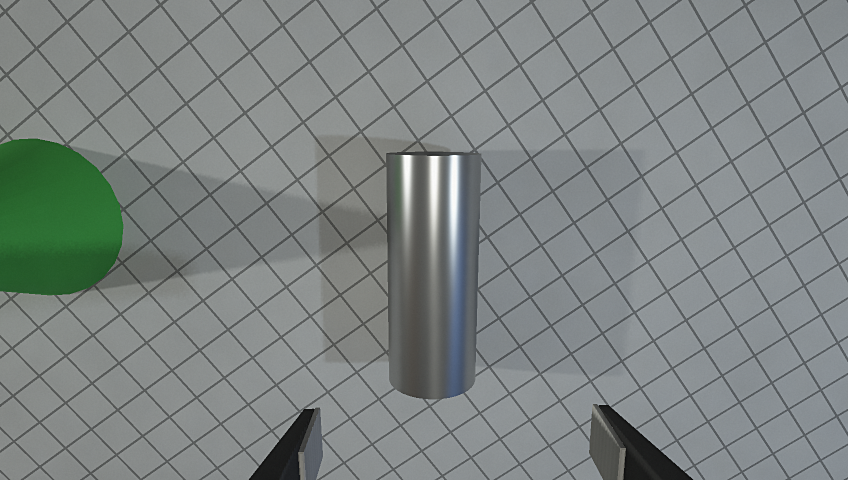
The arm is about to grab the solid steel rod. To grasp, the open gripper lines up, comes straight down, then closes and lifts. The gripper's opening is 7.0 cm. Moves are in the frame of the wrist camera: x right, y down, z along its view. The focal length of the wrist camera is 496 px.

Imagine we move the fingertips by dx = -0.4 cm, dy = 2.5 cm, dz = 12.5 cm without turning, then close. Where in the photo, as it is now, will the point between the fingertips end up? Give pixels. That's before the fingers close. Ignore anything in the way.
(432, 385)

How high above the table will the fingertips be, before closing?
1.0 cm

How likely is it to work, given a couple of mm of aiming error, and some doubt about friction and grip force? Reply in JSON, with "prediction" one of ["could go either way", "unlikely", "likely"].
{"prediction": "unlikely"}
